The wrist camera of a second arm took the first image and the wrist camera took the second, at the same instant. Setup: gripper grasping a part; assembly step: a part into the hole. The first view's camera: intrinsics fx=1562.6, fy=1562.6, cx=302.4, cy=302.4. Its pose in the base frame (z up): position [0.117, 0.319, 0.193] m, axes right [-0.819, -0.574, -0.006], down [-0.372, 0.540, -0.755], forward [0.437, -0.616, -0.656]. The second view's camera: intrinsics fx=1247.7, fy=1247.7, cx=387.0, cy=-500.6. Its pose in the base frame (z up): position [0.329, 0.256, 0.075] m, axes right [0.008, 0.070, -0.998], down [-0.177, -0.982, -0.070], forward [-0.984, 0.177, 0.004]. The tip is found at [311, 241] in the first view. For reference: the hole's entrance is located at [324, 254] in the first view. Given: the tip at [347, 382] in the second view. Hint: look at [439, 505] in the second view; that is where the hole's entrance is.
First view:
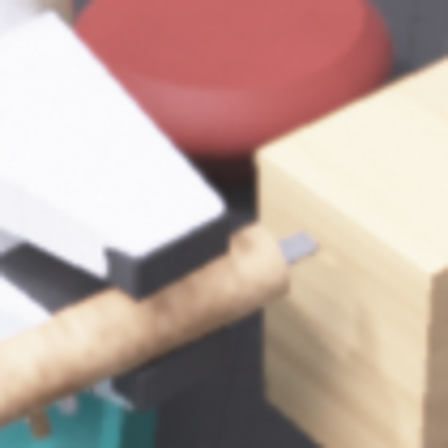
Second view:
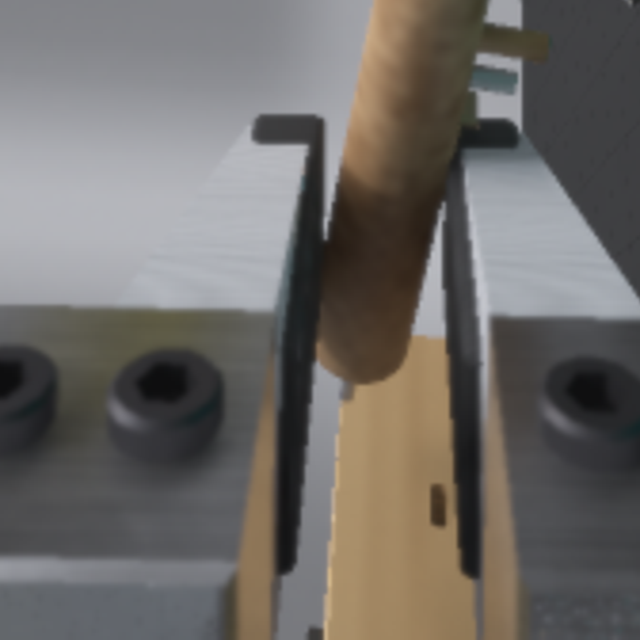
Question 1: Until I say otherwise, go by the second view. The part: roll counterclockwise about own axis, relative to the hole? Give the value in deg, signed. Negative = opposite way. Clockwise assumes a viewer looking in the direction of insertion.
0
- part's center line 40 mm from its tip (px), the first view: [11, 379]
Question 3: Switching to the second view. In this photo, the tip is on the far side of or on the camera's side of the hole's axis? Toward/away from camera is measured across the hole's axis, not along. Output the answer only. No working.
far side
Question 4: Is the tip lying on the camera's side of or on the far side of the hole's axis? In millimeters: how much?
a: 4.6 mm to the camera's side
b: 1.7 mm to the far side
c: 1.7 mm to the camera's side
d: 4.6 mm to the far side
d
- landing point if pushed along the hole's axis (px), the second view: [342, 448]
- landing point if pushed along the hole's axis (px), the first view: [351, 220]
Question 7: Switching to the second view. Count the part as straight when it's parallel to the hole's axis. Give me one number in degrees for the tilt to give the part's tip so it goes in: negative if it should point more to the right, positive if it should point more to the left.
-7°
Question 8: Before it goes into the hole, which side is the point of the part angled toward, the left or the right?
It's angled toward the left.
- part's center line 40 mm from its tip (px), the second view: [428, 12]
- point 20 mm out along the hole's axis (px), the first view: [201, 320]
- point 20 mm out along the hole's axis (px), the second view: [456, 291]
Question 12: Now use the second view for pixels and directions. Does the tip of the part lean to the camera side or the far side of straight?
It leans to the far side, by 10°.
